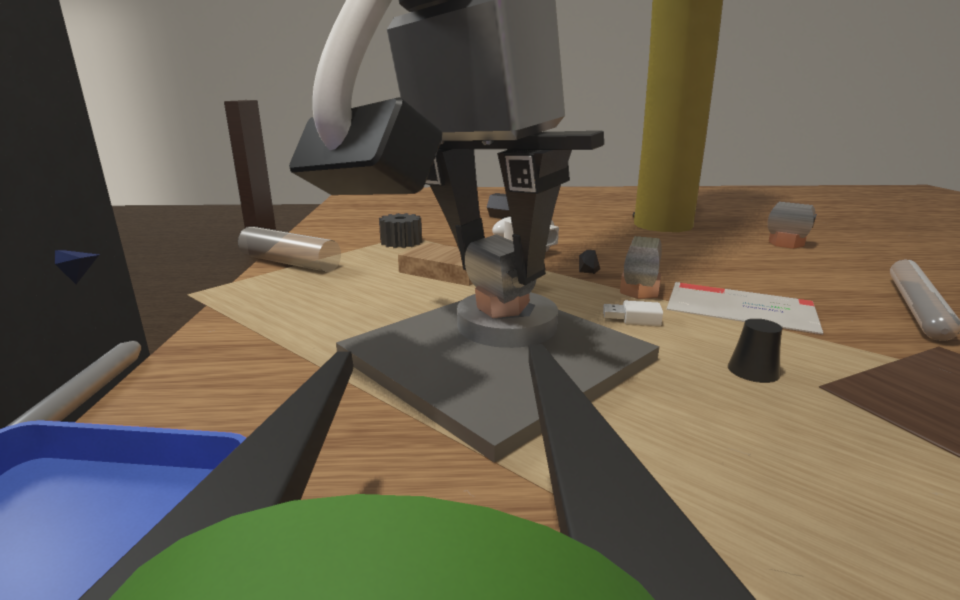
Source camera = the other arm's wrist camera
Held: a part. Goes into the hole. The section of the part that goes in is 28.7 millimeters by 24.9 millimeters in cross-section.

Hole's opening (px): [507, 307]
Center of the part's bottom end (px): [503, 306]
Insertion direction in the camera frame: [0.00, 0.93, 0.37]
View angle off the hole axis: 67°
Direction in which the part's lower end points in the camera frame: [0.10, 0.88, 0.46]
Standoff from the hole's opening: 2.8 mm
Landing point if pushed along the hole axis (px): [503, 310]
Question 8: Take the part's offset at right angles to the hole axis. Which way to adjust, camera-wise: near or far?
Far.
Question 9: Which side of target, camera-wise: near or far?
Near.
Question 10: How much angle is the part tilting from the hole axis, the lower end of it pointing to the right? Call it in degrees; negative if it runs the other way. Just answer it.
6
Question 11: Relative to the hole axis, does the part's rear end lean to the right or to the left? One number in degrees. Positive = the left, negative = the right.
6
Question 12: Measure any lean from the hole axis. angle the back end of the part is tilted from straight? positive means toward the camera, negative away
+6°
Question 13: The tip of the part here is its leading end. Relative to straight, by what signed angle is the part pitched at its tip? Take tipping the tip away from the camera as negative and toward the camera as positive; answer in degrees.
-6°
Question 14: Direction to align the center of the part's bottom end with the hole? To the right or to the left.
Right
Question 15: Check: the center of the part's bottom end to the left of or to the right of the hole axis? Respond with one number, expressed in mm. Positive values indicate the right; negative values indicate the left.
-2.1
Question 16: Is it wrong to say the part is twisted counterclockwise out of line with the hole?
Yes
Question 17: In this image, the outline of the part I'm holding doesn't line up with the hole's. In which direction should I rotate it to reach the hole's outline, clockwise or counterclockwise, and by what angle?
Counterclockwise, 10°.
